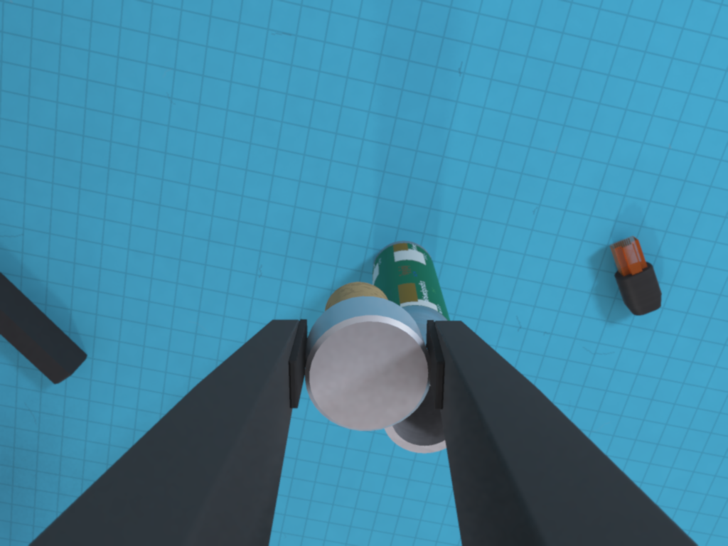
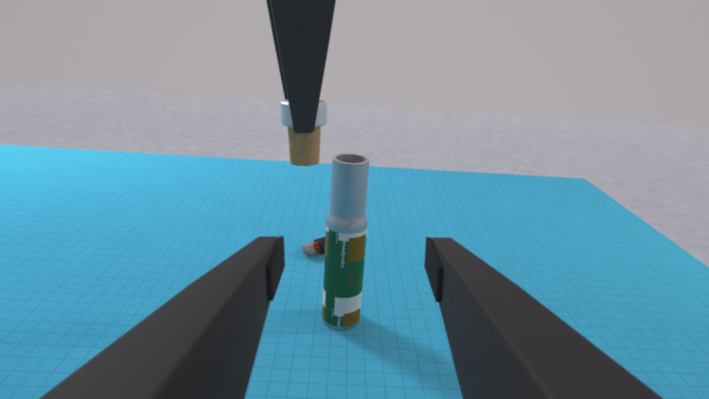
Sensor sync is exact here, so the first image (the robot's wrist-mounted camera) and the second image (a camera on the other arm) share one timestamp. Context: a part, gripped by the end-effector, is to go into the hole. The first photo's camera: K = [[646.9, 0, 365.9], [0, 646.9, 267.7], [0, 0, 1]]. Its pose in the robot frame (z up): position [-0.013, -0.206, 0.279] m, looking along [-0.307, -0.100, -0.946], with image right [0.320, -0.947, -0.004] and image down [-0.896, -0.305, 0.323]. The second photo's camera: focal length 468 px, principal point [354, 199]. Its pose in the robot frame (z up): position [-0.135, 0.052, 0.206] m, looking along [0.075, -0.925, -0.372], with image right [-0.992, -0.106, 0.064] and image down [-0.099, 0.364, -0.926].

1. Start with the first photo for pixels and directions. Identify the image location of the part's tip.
[357, 313]
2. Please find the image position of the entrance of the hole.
[425, 416]
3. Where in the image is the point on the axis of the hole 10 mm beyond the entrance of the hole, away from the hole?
[428, 435]
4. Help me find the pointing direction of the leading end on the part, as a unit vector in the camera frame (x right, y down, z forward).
[-0.08, -0.29, 0.95]
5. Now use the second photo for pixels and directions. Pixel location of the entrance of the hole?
[351, 158]
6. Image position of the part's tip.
[304, 162]
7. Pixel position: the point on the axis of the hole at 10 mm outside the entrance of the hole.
[351, 144]
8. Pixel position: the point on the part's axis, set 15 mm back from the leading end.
[304, 138]
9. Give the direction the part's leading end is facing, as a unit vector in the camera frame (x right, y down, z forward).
[-0.02, 0.95, 0.30]
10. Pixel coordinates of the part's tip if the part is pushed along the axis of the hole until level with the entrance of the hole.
[304, 168]
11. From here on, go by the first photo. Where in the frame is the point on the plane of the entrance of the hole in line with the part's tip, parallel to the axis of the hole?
[358, 308]
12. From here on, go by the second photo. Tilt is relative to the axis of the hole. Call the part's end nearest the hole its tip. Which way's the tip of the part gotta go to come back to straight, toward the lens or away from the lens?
Away
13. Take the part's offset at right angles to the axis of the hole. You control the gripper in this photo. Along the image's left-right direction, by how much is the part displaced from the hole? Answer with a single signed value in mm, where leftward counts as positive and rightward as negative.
+30.1 mm
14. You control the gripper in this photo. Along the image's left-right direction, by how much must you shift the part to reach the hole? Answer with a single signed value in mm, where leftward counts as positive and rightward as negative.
-30.1 mm
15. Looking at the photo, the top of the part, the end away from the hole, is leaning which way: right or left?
left
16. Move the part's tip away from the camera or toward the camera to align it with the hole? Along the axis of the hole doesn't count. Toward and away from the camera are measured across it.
away
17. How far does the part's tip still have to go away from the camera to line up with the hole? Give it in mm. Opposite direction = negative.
25.6
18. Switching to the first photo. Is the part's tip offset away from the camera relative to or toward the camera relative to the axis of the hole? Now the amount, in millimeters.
toward, 35.7 mm
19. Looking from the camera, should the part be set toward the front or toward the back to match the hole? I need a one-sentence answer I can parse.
It should be set toward the back.
